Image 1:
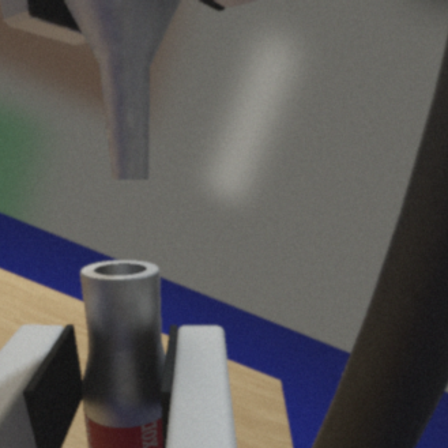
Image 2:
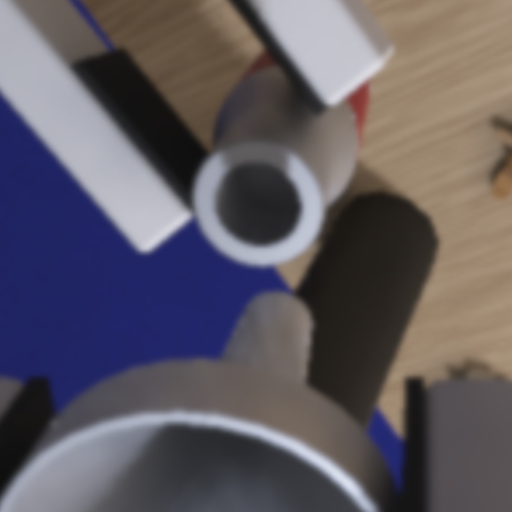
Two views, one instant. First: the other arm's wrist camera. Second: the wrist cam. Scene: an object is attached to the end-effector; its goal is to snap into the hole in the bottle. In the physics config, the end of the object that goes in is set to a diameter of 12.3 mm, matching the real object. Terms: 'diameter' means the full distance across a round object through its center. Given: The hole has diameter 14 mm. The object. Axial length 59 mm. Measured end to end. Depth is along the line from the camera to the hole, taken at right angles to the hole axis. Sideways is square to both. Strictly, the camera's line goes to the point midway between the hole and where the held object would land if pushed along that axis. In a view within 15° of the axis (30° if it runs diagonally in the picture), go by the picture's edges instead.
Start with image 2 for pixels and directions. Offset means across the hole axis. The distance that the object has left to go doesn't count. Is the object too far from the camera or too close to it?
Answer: Too far from the camera, by 7.6 mm.
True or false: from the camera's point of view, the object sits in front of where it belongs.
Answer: False
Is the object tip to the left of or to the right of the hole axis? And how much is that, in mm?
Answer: Right, 8.7 mm
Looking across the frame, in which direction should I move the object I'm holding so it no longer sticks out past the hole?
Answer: To the left.
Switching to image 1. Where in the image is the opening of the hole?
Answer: (120, 269)
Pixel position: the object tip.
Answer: (130, 179)
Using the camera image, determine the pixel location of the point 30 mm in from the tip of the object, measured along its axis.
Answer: (123, 47)
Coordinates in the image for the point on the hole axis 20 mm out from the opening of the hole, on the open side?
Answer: (114, 189)
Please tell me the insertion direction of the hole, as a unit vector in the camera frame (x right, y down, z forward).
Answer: [-0.01, 0.92, 0.38]
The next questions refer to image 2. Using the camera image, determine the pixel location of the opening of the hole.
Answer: (258, 205)
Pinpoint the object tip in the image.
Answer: (277, 323)
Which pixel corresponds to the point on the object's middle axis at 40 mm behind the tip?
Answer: (232, 476)
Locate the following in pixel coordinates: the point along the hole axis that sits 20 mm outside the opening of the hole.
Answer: (238, 249)
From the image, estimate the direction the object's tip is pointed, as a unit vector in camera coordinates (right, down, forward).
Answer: [-0.01, -0.49, 0.87]
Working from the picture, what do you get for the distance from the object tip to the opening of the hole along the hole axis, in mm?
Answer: 22.1 mm
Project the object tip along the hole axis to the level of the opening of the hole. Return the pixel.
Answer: (293, 267)
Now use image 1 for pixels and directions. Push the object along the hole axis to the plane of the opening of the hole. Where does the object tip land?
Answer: (135, 259)
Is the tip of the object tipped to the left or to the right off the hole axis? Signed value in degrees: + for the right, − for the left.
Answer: 0
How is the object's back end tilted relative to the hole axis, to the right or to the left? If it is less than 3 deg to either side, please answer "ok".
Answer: ok
